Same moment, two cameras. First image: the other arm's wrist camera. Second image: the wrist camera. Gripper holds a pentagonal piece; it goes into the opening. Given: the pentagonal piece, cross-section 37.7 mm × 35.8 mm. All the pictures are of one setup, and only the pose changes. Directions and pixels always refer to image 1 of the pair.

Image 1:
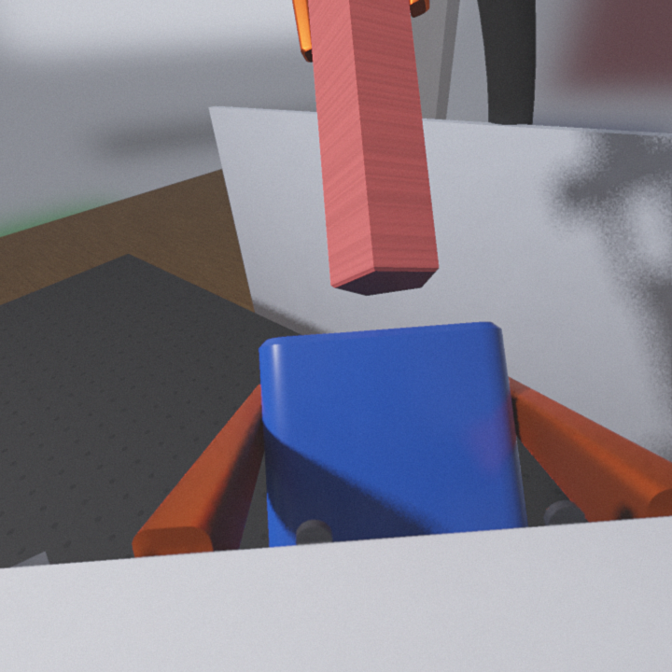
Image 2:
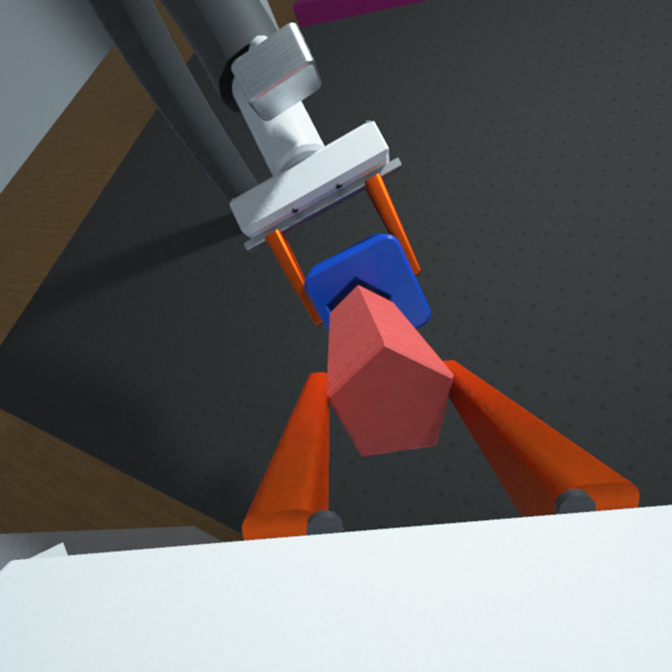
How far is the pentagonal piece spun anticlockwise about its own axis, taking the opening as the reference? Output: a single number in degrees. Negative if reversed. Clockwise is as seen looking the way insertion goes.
0
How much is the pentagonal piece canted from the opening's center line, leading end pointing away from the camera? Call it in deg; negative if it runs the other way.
0
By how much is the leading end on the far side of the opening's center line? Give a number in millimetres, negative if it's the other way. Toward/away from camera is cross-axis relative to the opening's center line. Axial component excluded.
-0.4
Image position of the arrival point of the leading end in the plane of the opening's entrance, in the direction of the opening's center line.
(391,340)

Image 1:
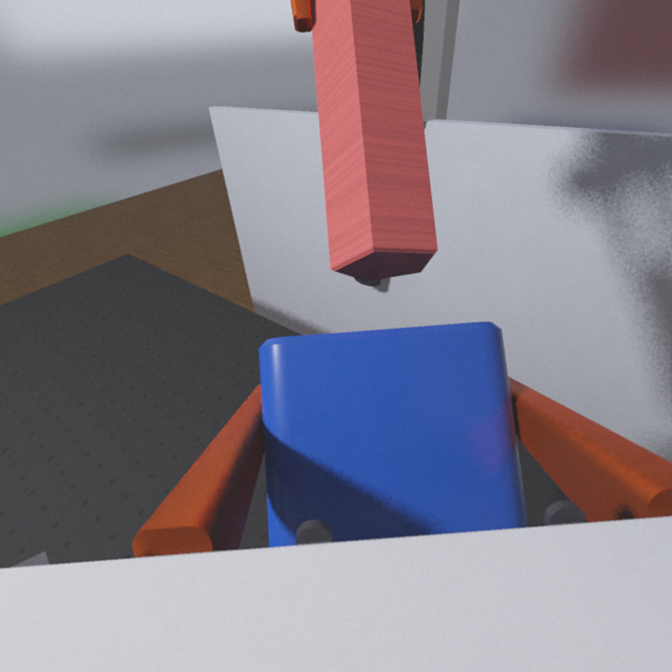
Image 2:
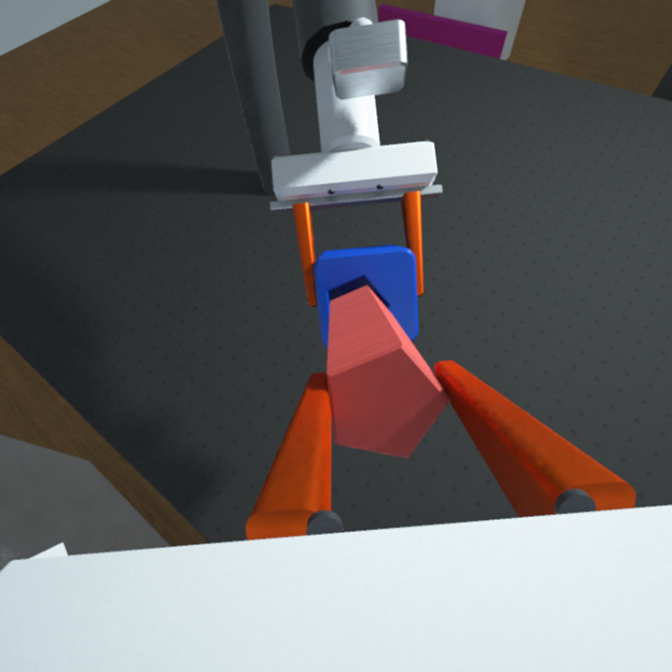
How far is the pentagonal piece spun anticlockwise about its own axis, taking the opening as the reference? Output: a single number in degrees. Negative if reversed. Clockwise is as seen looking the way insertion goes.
0
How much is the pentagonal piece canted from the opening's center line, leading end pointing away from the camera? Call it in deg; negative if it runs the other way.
0
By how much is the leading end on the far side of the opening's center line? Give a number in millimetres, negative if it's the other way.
0.0
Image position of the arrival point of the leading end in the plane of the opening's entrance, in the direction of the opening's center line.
(392,340)

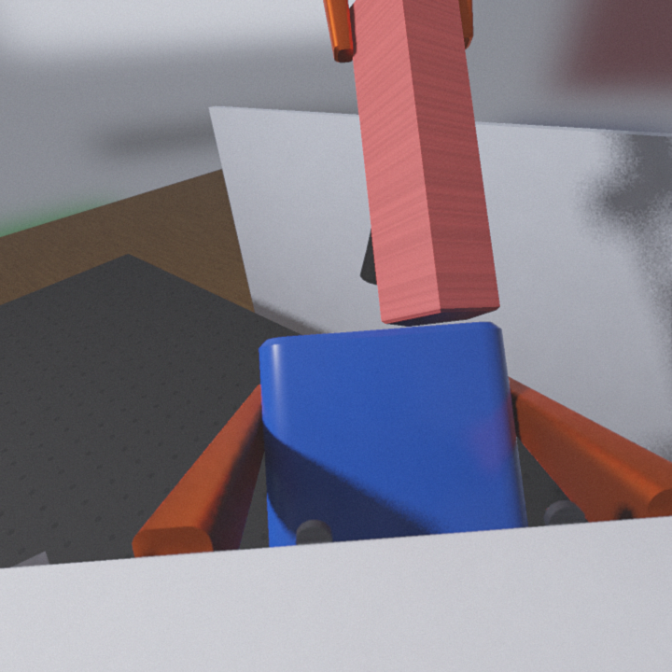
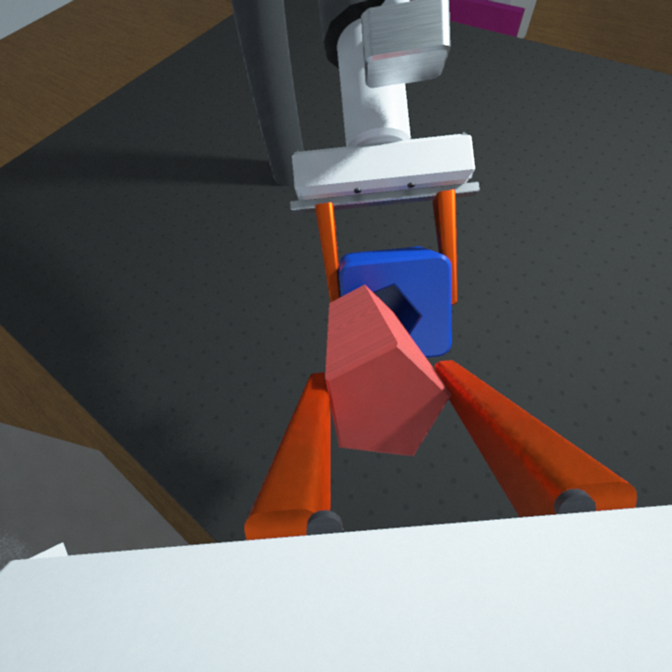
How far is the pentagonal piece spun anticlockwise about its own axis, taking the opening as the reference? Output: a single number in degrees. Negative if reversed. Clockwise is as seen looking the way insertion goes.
+5
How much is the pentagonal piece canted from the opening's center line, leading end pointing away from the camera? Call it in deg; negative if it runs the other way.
+2
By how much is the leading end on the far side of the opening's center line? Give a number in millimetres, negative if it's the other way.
-0.9
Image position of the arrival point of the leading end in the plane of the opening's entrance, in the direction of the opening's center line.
(440,335)

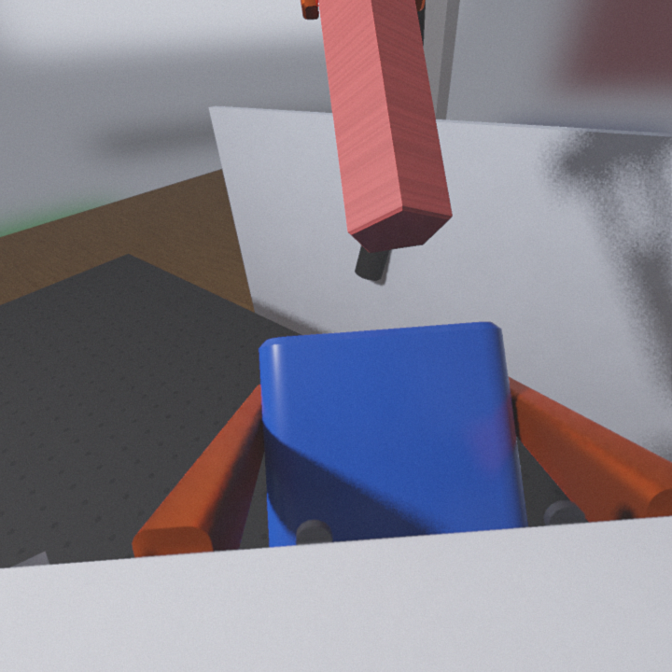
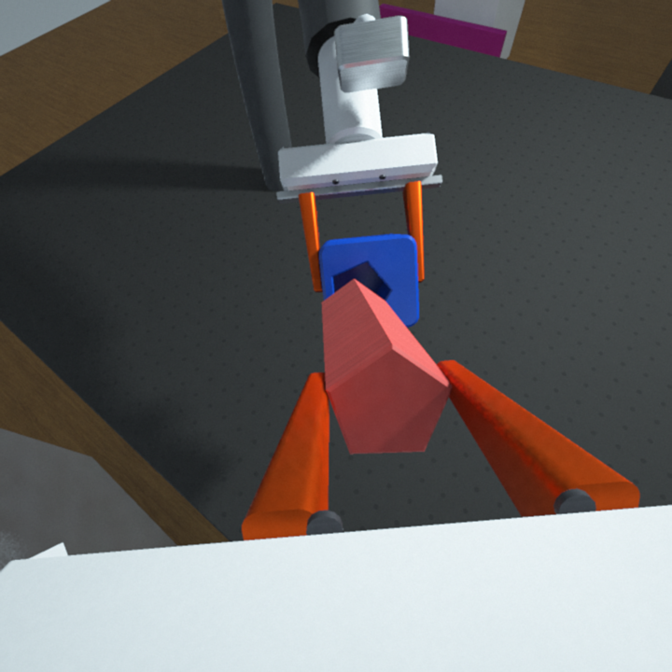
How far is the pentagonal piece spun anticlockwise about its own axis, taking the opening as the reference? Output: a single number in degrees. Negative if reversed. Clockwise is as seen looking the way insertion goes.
+13
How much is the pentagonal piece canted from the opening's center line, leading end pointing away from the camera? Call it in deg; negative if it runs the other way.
-2
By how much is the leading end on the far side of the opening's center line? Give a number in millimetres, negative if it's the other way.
+5.0
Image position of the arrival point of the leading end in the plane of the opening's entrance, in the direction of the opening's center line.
(409,340)
